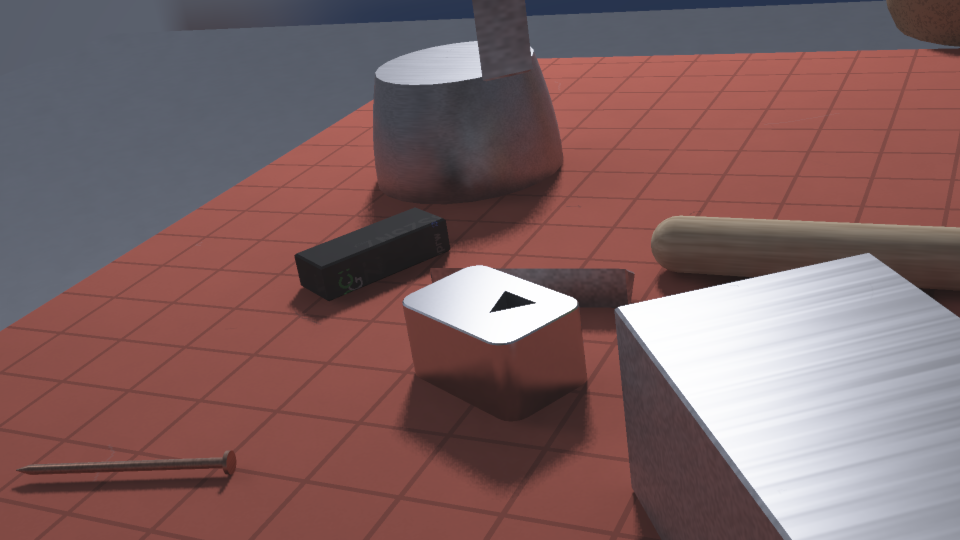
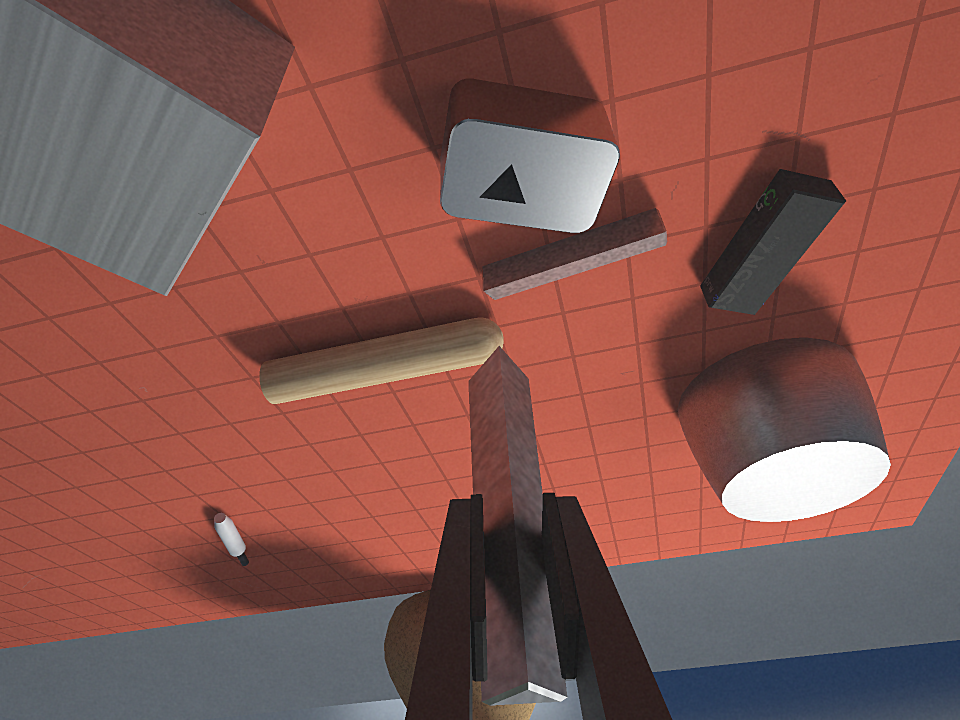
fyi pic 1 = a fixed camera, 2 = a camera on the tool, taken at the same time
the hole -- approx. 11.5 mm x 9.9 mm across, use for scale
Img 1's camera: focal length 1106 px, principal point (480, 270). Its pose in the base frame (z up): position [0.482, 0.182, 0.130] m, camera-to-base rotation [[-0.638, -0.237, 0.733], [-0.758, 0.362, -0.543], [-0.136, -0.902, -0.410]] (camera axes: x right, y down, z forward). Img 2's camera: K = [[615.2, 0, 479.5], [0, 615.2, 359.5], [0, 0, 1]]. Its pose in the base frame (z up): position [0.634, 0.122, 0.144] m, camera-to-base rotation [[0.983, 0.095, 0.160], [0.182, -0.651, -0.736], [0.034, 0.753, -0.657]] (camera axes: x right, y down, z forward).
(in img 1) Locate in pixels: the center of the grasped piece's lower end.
(502, 74)

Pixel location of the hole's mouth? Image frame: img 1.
(510, 302)

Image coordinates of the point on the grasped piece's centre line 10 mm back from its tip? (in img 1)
(496, 26)

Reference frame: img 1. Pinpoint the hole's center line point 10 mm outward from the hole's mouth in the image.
(505, 262)

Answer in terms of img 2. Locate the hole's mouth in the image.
(505, 188)

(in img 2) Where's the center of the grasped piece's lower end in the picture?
(498, 366)

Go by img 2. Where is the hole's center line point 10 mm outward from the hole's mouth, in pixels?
(508, 214)

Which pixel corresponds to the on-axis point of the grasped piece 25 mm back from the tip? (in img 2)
(508, 491)

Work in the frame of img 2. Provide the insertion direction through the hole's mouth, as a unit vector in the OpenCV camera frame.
[-0.03, -0.75, 0.66]

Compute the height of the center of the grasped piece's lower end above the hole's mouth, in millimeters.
52.6

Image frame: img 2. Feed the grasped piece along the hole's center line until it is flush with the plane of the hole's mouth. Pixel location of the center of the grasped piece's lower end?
(486, 197)

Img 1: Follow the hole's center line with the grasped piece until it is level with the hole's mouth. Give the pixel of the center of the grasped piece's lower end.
(532, 301)

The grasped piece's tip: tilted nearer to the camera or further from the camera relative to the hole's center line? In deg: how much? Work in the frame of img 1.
1° nearer

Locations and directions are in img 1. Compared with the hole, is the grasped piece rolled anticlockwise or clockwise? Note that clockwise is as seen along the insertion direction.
anticlockwise

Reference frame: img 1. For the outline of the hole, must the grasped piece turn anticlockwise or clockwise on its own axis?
clockwise

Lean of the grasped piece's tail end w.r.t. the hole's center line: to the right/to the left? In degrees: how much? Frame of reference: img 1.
0°

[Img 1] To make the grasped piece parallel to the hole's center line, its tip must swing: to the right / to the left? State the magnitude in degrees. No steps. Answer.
0°

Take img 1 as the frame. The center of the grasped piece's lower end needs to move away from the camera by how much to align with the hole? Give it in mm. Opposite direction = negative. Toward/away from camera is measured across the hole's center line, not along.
1.2

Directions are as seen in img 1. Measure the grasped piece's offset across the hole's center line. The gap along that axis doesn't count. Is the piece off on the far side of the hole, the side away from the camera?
No
